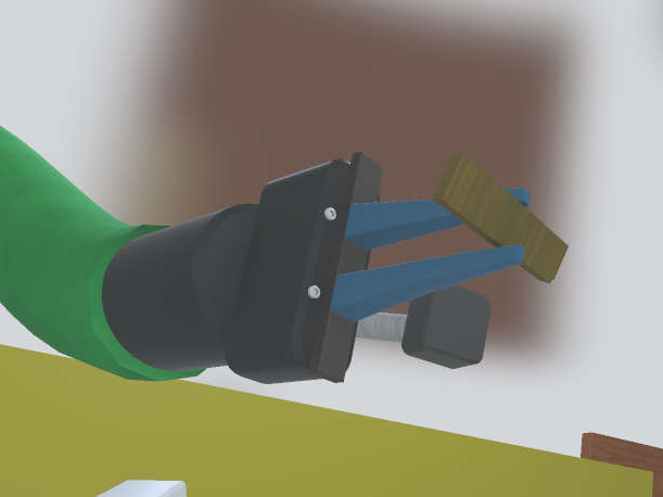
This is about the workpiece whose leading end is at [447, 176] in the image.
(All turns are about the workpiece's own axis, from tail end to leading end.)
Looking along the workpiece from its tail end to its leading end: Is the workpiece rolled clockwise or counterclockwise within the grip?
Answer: counterclockwise

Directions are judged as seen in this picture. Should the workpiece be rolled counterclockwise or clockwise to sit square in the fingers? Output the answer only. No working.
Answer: counterclockwise

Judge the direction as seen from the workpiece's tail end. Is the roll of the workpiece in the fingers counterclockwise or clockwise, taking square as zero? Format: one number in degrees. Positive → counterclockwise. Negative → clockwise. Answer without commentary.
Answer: 22
